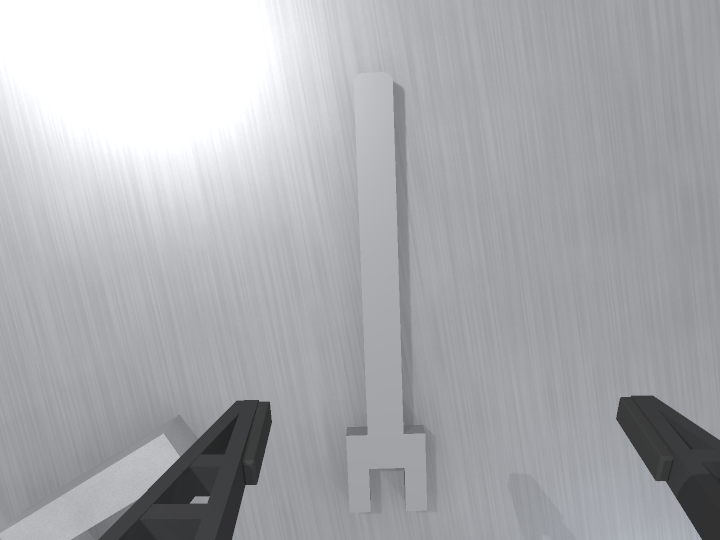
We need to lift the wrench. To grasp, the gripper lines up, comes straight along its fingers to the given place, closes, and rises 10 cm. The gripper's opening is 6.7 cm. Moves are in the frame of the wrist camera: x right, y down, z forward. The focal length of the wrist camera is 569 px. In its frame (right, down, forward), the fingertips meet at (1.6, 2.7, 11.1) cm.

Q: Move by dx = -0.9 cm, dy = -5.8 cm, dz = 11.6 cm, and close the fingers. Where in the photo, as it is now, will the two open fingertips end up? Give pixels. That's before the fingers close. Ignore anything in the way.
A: (293, 194) and (462, 191)

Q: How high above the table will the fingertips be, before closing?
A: 0.6 cm

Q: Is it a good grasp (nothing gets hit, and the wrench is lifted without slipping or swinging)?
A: Yes.

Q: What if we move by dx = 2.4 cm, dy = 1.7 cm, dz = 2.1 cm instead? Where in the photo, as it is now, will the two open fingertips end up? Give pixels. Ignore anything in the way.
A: (388, 461) and (679, 458)

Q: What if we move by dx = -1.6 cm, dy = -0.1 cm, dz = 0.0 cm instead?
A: (189, 407) and (533, 403)
